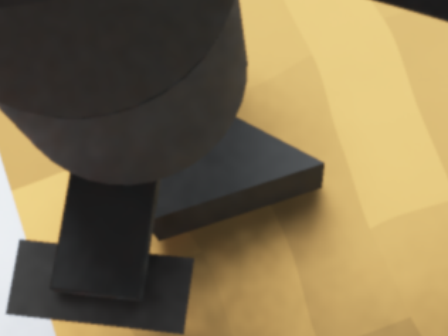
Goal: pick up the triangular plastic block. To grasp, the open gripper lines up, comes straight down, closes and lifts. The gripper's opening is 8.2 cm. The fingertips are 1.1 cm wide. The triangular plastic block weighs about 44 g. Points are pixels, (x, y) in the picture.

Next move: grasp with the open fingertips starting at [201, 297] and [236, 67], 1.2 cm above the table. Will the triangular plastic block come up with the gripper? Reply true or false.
true
